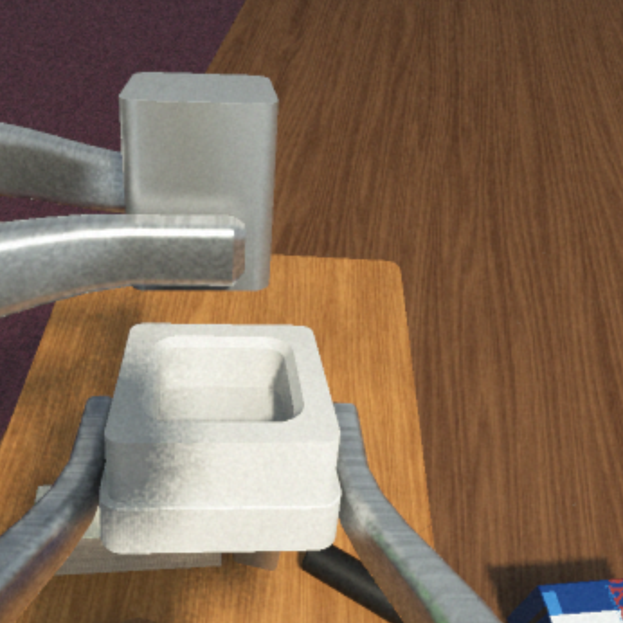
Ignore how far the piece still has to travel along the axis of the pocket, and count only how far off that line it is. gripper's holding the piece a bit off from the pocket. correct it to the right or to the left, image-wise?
to the right

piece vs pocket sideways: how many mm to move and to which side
5.1 mm, right

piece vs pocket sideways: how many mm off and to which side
5.1 mm, left

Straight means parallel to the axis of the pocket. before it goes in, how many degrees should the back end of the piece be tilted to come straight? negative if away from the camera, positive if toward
-2°

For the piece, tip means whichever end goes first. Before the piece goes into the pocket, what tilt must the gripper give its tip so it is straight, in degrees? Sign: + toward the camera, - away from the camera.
+2°

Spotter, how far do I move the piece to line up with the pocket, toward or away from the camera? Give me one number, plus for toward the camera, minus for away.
+3.0 mm
